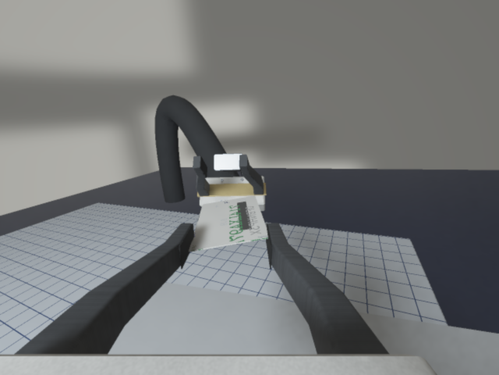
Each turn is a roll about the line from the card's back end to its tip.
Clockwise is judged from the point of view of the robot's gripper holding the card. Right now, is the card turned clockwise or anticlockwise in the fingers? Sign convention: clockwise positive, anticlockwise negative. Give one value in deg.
-8

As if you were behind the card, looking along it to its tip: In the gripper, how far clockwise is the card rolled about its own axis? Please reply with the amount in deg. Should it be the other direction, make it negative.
-8

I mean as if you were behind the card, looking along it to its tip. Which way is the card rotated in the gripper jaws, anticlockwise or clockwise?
anticlockwise
